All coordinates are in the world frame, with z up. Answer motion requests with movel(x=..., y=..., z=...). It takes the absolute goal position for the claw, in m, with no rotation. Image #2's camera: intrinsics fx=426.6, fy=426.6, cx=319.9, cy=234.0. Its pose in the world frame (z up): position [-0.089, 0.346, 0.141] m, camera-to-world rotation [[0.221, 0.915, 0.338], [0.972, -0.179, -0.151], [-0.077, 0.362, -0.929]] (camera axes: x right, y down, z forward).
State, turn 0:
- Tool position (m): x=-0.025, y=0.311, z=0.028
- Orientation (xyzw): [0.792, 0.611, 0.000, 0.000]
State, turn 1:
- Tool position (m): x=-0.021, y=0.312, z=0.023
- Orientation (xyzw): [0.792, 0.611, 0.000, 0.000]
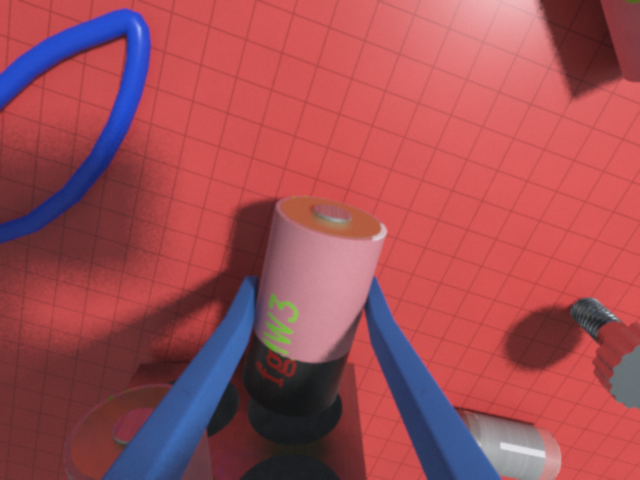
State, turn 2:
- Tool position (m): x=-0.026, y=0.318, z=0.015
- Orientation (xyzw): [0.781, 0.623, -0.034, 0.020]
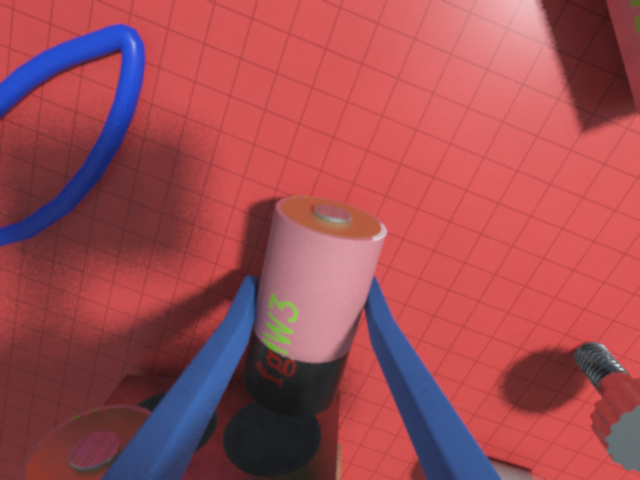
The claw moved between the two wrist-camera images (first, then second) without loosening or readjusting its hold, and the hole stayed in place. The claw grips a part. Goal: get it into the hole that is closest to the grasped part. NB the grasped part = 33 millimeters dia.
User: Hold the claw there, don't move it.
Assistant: movel(x=-0.026, y=0.318, z=0.015)

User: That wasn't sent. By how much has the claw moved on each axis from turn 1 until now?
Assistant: x=-0.005, y=0.006, z=-0.008
